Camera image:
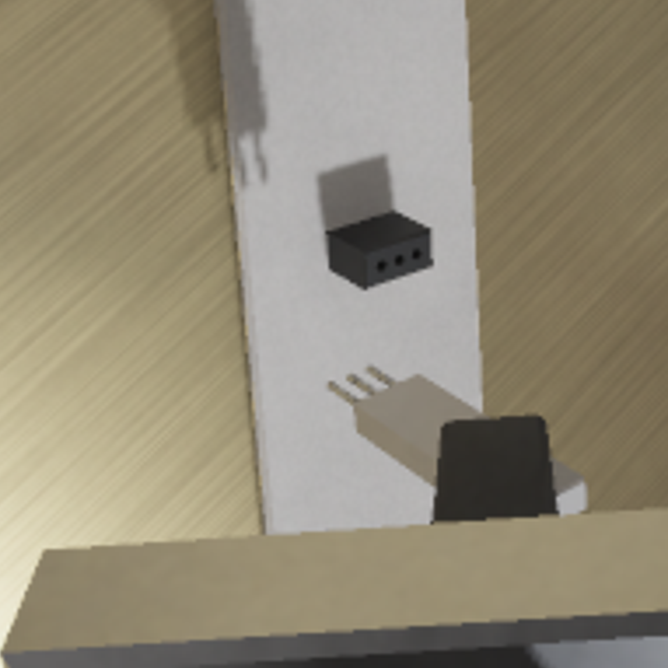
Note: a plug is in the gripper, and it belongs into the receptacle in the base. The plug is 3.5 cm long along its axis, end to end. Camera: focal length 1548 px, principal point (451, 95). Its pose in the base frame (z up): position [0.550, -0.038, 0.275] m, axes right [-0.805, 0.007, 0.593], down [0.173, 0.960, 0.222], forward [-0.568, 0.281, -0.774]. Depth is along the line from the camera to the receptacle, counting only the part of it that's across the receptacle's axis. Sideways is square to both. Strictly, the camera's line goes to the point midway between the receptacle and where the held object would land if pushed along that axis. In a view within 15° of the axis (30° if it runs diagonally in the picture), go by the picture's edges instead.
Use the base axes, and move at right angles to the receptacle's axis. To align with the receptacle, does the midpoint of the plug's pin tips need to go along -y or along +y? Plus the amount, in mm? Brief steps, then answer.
Move toward the bottom of the picture ≈ -14.4 mm, along [0.64, 0.77, 0.00]
Move to the far side ≈ 5.7 mm, along [-0.77, 0.64, 0.00]
y: -14.4 × 0.77 + 5.7 × 0.64 = -7.4 mm
So: 7.4 mm -y
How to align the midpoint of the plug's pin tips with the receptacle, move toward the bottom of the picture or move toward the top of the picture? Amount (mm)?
14.4 mm up
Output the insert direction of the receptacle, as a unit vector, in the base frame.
[0.00, 0.00, -1.00]
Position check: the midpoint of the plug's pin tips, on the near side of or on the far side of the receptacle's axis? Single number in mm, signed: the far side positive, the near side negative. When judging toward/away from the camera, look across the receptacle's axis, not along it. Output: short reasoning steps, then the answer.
Leading end at (350, 377), receptacle at (399, 259)
Gap along the axis ≈ 9.8 mm
Pushed straight in, it lands at (304, 346)
Its miss has a component of 37.6 px to the near side
Scale that way ≈ 6.56 px/mm
Offset = 37.6 / 6.56 = 5.7 mm
So: -5.7
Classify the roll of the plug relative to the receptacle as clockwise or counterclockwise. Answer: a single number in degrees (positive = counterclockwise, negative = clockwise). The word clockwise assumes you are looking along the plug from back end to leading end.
3
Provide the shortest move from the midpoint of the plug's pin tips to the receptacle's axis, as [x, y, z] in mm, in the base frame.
[-13.6, -7.4, 0.0]
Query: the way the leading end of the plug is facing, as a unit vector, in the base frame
[0.00, 0.00, -1.00]
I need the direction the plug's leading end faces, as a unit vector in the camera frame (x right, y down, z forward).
[-0.59, -0.22, 0.77]
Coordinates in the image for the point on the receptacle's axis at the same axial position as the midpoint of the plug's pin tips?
(447, 285)
